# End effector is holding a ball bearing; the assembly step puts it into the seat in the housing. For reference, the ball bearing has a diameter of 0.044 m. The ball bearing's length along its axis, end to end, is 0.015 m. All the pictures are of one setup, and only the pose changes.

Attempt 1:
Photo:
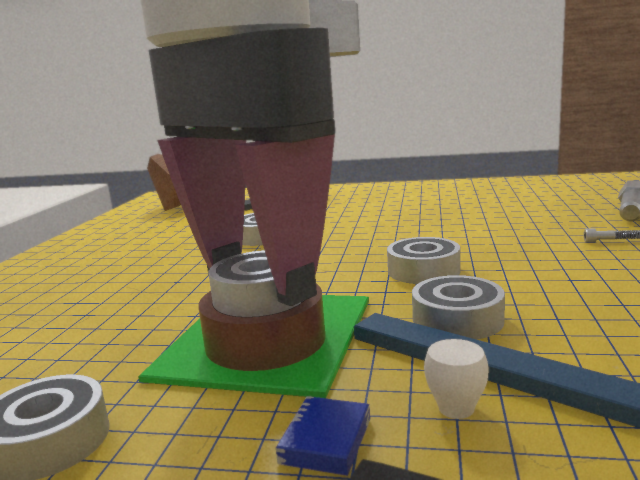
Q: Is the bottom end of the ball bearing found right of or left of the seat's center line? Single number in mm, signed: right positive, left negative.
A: 0.0
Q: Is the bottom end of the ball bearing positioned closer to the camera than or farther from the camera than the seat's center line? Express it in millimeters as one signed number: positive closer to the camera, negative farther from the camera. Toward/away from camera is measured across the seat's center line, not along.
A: 0.0
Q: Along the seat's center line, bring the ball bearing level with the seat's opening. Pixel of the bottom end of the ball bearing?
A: (260, 296)

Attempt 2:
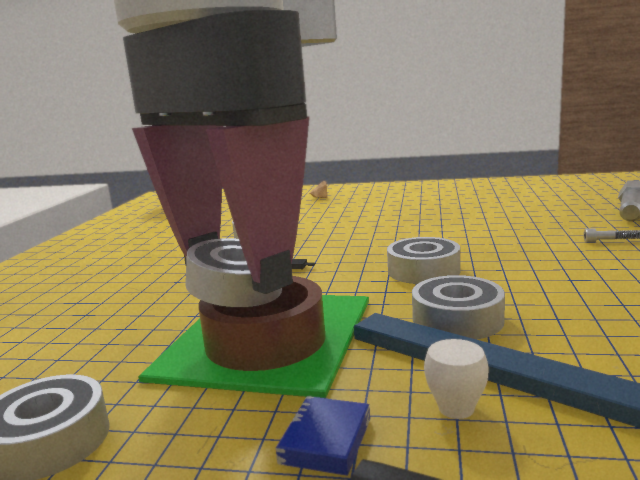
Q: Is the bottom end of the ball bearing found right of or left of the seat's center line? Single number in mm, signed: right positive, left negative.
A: -11.3
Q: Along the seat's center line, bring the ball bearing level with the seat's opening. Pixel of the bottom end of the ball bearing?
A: (236, 298)

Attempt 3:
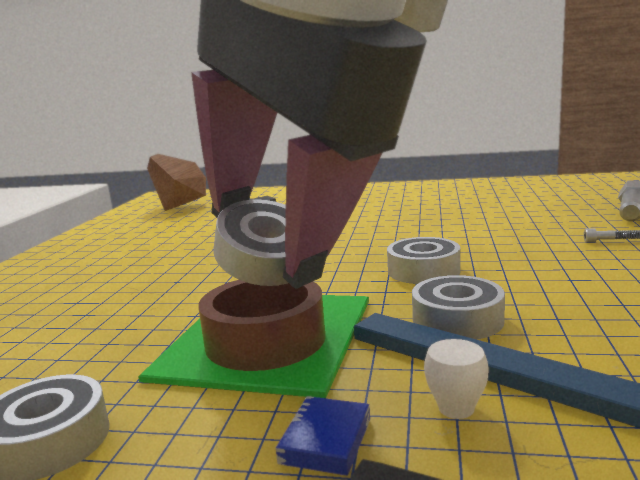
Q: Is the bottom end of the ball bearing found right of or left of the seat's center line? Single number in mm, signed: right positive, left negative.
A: 2.9
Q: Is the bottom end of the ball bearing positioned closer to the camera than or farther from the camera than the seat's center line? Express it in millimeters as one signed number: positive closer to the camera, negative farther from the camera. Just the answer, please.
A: -2.1
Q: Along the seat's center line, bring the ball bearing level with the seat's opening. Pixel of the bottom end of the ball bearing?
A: (266, 294)

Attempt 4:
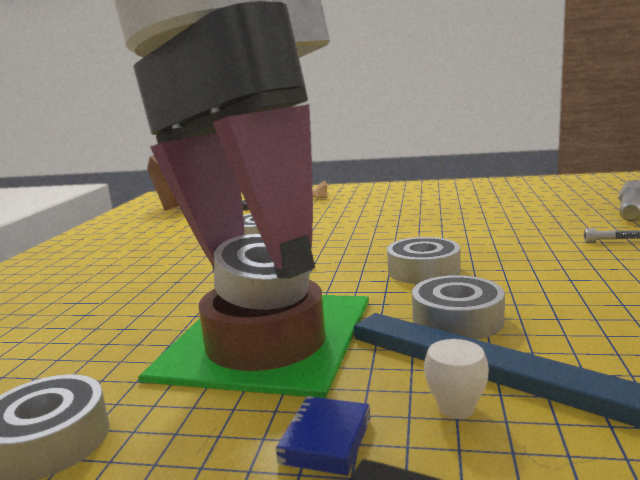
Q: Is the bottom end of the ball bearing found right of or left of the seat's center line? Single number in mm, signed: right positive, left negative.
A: 1.3
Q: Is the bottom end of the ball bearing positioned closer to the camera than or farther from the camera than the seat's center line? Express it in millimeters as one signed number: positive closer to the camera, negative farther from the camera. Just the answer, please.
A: -3.8
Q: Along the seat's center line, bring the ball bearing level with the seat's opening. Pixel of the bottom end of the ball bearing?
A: (262, 293)

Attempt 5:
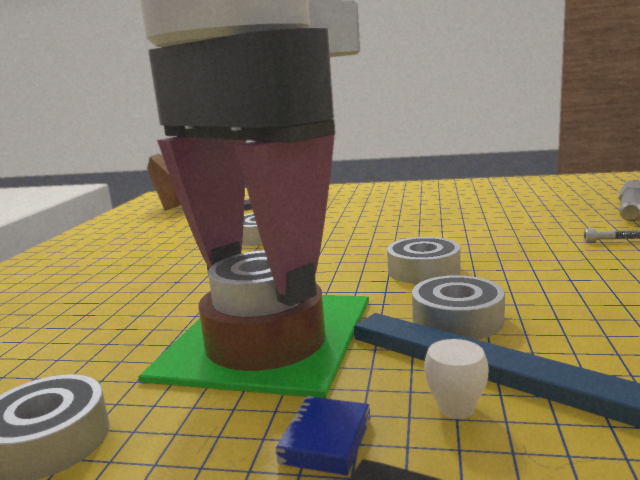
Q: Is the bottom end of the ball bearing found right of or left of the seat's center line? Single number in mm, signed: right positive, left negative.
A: -0.1
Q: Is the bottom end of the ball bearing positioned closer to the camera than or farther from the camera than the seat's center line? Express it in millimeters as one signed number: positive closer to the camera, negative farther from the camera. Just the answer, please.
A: 0.0
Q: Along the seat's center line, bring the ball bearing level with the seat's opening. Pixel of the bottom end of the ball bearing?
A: (260, 296)

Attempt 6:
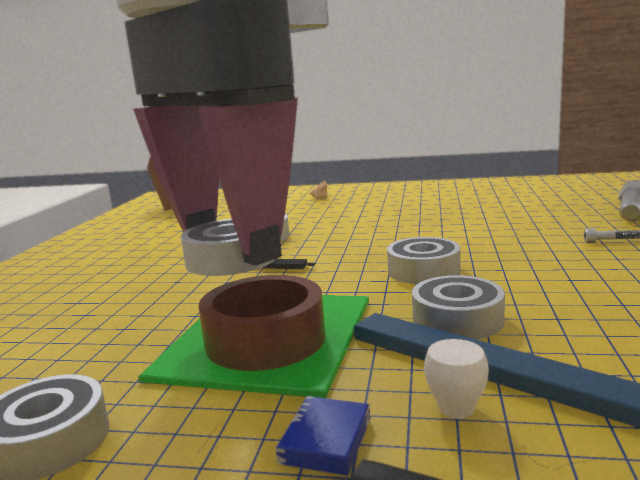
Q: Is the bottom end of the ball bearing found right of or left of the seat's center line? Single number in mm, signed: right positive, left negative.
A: -11.5
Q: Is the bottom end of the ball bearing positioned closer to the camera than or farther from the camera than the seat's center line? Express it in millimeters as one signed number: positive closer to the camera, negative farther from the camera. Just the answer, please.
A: -17.8
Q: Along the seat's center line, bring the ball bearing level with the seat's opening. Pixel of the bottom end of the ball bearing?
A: (234, 286)

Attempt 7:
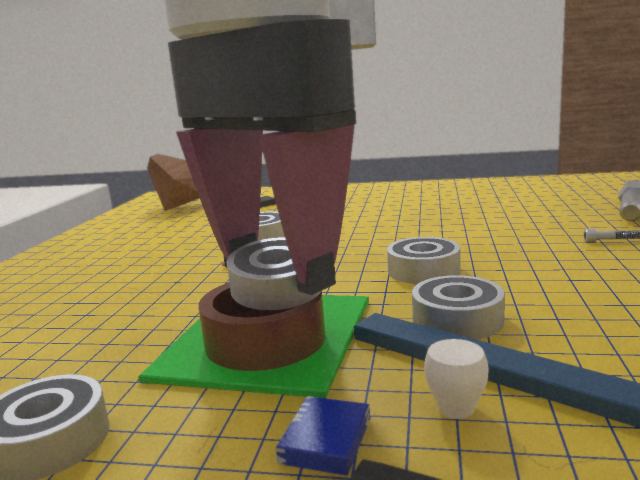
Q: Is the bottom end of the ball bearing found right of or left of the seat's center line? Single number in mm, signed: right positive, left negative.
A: 8.4
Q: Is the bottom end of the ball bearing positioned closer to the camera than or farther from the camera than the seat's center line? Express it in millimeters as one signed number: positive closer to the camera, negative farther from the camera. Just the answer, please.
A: -4.2
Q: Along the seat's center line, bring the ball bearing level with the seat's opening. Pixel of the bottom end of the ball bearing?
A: (278, 291)

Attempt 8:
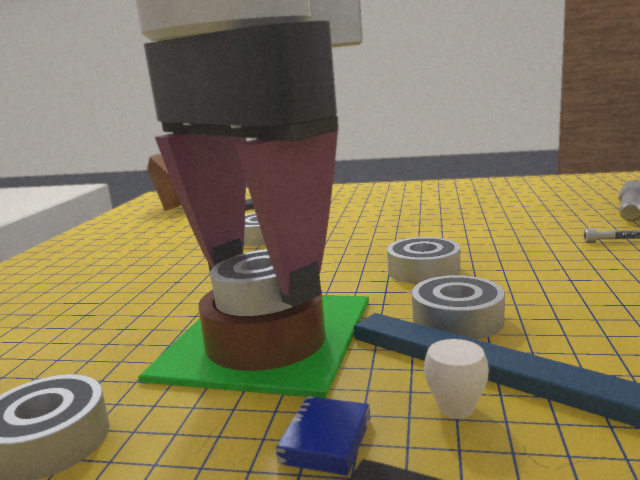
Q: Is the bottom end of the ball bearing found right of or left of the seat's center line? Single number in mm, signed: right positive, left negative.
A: 1.7
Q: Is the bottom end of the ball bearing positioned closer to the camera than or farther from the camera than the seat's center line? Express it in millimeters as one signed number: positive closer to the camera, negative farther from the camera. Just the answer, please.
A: 5.1
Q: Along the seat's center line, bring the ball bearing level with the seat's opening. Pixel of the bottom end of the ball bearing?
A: (264, 300)
